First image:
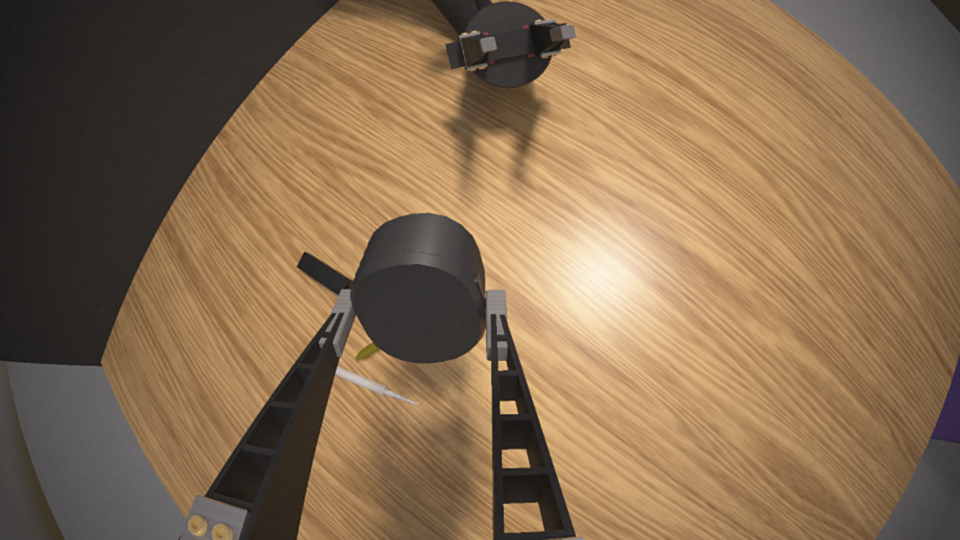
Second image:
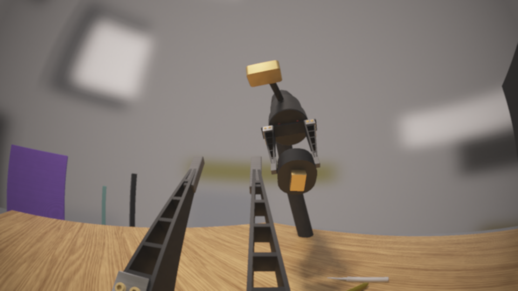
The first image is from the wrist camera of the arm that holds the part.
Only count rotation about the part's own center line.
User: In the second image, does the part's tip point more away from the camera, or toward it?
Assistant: toward

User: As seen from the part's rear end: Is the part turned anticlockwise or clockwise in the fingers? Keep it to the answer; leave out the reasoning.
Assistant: anticlockwise
